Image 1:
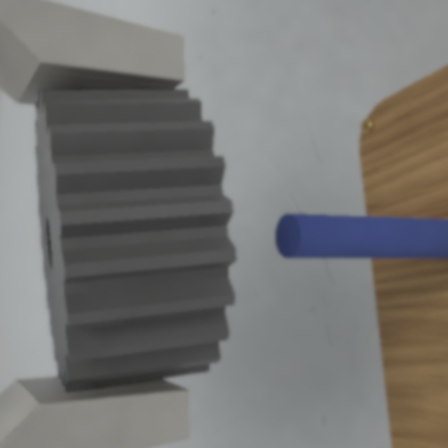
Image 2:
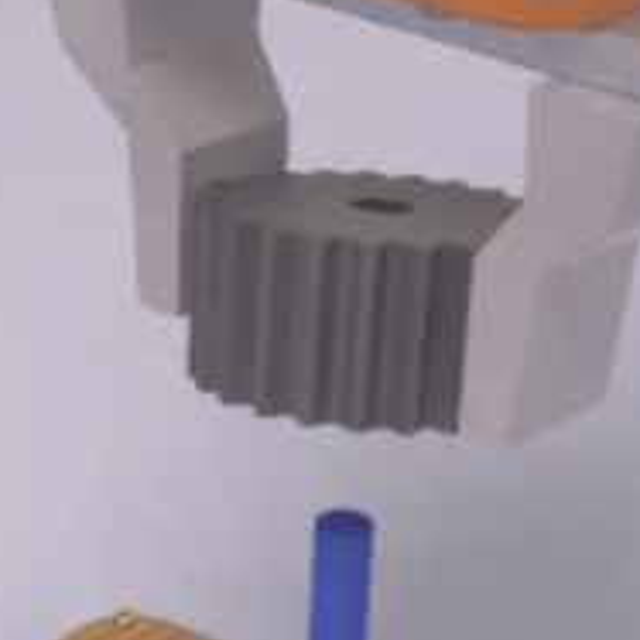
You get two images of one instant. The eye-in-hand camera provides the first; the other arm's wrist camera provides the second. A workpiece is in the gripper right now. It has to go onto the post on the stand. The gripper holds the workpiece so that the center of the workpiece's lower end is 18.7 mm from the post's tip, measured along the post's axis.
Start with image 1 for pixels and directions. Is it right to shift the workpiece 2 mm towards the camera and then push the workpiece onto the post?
No. Tilt the workpiece's back end 5.6° up in the image and 7.5° towards the camera, pivoting on its leading end. Then make that move, and slide it straight on.
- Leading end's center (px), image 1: [183, 231]
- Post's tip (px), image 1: [287, 235]
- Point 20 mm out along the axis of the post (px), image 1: [182, 234]
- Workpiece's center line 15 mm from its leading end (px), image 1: [92, 239]
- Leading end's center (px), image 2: [367, 383]
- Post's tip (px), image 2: [344, 522]
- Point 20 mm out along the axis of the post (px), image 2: [352, 377]
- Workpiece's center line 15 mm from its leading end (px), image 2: [377, 261]
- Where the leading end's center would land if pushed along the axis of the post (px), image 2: [359, 518]
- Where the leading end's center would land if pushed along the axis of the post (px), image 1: [279, 233]
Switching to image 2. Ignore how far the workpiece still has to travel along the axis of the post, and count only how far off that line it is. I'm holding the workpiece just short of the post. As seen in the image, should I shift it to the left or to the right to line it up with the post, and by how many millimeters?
To the left, 2 mm
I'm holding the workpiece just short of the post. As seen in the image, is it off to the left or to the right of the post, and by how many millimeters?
To the right, 2 mm
